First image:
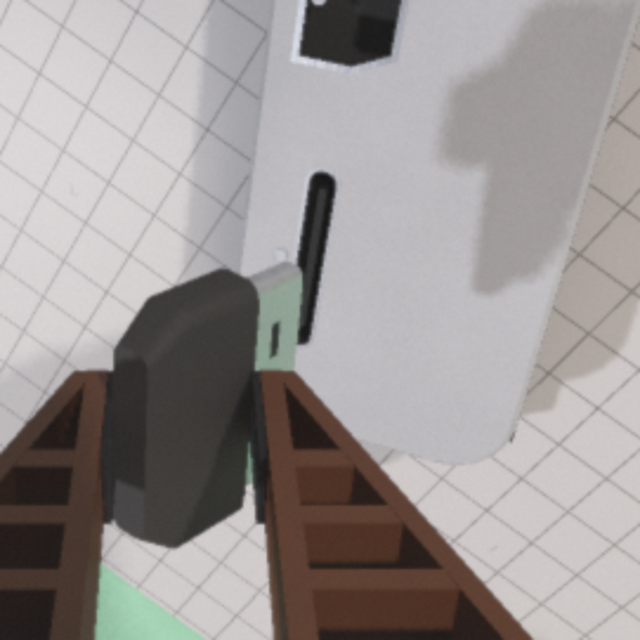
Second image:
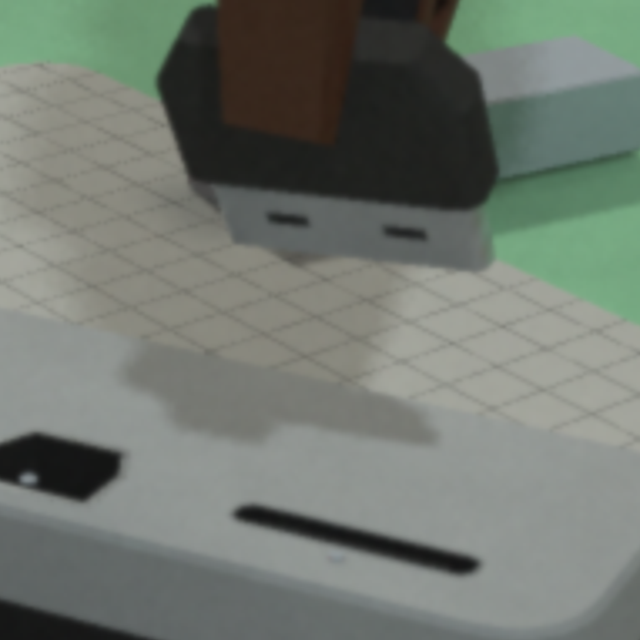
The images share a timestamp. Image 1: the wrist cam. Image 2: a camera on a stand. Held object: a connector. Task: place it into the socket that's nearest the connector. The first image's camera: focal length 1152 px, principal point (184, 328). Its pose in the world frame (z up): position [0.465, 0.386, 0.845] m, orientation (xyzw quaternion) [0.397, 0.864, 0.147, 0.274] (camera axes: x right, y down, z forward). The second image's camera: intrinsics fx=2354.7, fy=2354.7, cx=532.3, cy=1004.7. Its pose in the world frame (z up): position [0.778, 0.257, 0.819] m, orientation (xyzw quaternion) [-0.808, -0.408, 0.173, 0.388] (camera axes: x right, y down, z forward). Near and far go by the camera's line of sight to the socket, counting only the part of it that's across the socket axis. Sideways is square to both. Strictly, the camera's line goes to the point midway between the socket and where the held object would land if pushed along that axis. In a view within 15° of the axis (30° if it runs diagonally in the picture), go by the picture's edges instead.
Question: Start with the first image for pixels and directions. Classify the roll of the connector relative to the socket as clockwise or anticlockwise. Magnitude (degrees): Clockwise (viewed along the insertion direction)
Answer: Anticlockwise, 4.8°
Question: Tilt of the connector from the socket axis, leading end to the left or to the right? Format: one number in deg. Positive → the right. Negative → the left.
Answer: 23.1
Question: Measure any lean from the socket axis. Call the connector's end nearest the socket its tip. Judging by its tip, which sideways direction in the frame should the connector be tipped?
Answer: Left
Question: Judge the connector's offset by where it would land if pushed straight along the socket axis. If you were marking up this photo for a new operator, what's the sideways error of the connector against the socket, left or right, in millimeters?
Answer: Right, 4.9 mm
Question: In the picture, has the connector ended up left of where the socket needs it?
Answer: No
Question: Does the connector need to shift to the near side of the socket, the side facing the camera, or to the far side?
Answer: far
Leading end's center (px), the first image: (283, 367)
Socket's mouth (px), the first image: (310, 261)
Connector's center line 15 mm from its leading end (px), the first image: (210, 404)
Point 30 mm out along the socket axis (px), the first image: (254, 348)
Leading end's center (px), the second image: (361, 246)
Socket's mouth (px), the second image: (354, 539)
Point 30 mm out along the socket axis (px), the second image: (351, 306)
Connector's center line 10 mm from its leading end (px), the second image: (343, 179)
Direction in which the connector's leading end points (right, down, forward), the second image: [0.14, 0.47, 0.87]
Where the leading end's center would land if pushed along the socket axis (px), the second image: (364, 517)
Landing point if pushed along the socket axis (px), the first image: (343, 262)
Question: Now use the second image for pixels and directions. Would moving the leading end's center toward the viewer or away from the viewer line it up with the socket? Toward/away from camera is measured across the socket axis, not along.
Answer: Toward
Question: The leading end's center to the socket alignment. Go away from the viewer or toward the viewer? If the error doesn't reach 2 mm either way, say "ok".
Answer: Toward
